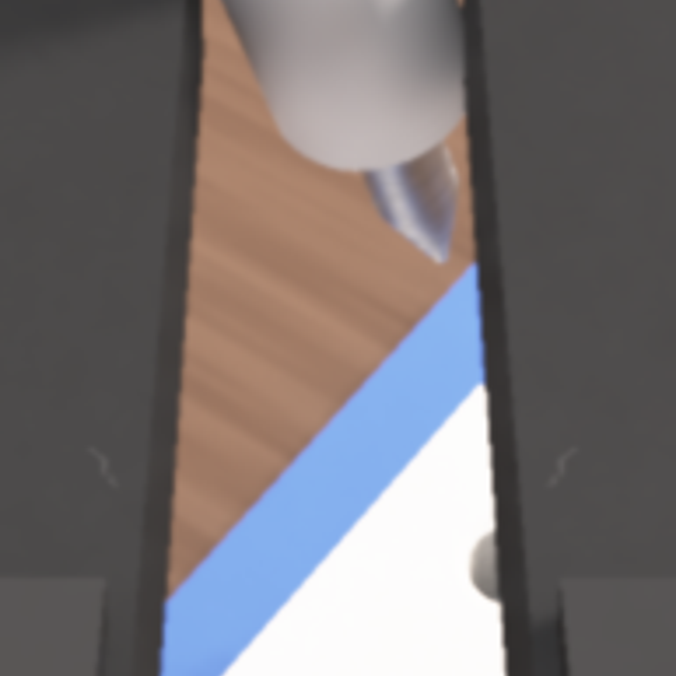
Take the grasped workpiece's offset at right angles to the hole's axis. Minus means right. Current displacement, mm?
3.5 mm
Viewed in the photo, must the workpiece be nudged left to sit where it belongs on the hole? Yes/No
No
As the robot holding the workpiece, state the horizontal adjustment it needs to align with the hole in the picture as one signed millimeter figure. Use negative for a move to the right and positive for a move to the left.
-3.5 mm
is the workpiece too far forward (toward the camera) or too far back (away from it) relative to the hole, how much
too far forward, 0.7 mm
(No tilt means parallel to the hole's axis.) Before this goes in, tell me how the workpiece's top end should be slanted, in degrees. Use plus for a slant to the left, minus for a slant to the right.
-9°
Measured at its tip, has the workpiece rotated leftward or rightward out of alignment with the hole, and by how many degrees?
Rightward, 9°
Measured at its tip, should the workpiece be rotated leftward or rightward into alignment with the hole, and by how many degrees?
Leftward, 9°
